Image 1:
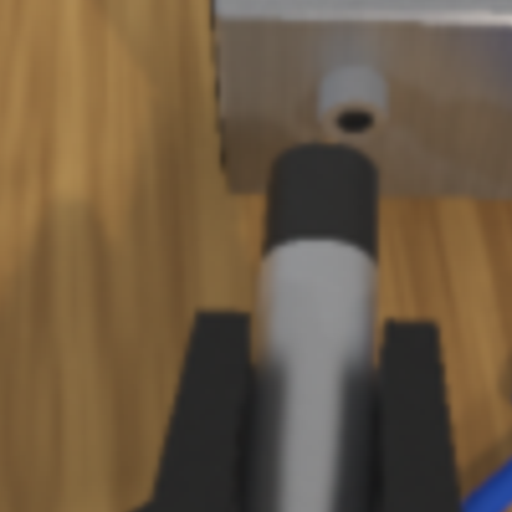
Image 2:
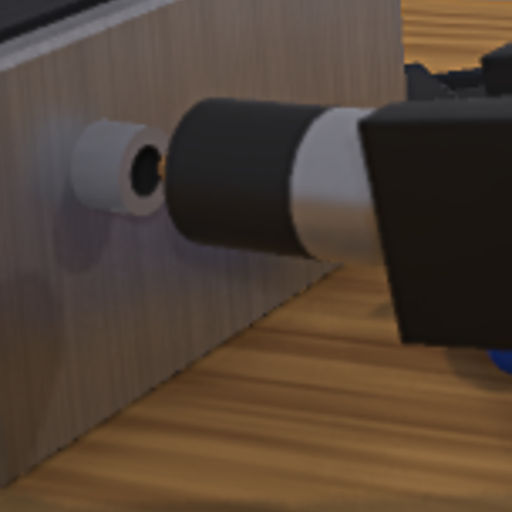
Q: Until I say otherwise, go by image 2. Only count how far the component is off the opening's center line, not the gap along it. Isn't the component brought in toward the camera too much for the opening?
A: Yes
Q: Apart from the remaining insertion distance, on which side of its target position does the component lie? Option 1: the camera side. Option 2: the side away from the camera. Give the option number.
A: 1
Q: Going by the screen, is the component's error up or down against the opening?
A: The error is up on the screen.
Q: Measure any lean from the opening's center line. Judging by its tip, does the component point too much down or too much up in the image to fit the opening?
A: down
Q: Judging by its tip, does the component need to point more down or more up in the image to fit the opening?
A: up
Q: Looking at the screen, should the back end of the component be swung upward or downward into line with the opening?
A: downward
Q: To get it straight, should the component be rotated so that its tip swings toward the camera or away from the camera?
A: Toward the camera
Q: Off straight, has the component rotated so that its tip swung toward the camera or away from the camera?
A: Away from the camera
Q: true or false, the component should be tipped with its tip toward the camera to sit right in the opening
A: true
